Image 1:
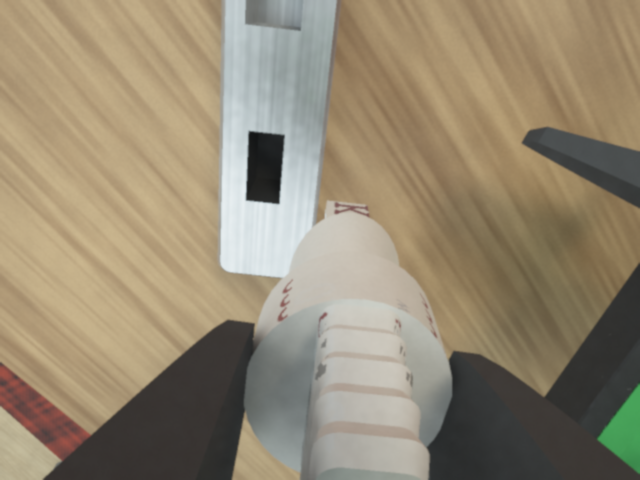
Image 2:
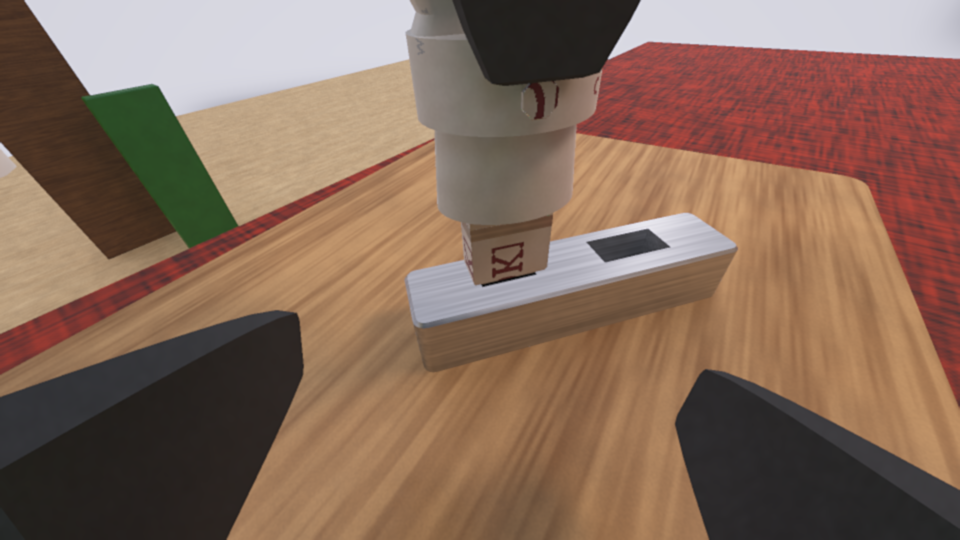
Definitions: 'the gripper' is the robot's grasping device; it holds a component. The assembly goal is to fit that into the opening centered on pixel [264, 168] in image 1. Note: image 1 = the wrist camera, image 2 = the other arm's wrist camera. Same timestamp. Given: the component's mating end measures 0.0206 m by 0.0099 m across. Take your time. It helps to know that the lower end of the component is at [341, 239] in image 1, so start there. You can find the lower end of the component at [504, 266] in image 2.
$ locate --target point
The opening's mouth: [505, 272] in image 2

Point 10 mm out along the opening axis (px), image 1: [259, 180]
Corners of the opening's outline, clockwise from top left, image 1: [248, 130], [285, 134], [279, 204], [245, 200]
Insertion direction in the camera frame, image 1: [0.03, -0.44, 0.90]
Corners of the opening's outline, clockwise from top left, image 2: [474, 269], [526, 258], [536, 274], [482, 287]
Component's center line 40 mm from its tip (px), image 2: [506, 115]
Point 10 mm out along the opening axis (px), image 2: [505, 250]
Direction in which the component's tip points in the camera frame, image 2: [0.04, 0.76, 0.65]
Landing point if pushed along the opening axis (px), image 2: [504, 322]
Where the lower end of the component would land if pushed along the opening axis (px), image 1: [340, 205]
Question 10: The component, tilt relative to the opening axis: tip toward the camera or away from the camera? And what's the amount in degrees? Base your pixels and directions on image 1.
0.0°
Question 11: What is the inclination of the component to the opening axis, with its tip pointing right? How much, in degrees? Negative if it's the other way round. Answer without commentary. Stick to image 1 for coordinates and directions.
0.0
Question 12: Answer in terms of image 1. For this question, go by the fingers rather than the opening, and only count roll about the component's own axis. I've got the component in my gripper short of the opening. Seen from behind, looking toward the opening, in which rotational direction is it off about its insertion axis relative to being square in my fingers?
Counter-clockwise
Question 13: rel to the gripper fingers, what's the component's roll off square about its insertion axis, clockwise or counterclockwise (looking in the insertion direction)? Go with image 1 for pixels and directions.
counterclockwise
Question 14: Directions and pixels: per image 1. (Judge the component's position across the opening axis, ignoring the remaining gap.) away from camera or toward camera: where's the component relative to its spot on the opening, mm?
away from camera, 6.8 mm
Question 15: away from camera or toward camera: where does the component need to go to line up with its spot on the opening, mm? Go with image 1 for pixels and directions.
toward camera, 6.8 mm
